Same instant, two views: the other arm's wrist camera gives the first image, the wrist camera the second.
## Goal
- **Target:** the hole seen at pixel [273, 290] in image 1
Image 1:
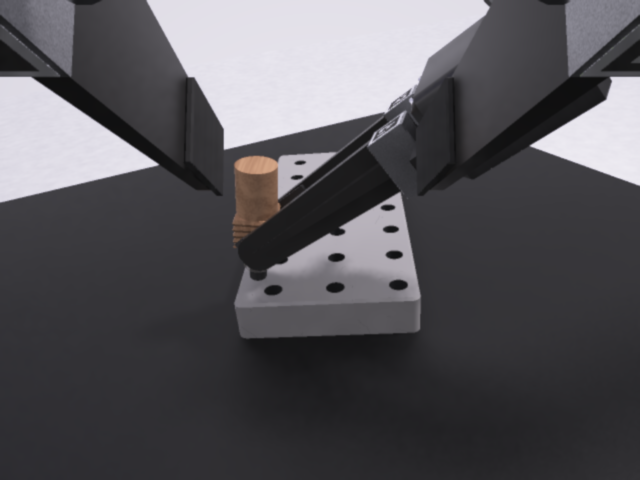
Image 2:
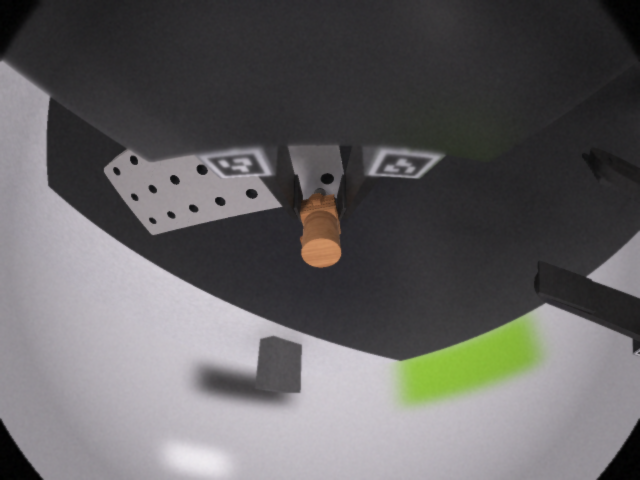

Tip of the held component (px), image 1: (258, 276)
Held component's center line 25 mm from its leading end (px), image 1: (257, 237)
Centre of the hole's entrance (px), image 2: (327, 178)
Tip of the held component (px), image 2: (320, 193)
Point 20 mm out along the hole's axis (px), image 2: (328, 194)
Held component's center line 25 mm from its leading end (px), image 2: (320, 211)
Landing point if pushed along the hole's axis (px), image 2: (320, 189)
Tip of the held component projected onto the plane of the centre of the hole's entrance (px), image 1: (259, 283)
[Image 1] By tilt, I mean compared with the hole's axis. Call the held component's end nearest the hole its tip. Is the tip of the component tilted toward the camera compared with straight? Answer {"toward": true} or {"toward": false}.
{"toward": false}
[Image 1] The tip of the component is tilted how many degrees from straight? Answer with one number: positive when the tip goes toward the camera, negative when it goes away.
-4°
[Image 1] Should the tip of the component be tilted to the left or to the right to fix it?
The tip should be tilted to the right.
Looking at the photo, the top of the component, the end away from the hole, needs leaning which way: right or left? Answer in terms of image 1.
left
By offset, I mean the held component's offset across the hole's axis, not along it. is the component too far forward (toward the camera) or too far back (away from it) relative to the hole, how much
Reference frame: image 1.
too far back, 9.0 mm
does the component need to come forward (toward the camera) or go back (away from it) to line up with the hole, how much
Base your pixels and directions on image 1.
forward, 9.0 mm
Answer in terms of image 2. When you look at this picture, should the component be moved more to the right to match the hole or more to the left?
right
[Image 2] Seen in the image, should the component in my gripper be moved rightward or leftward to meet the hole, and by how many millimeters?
Rightward, 5.7 mm
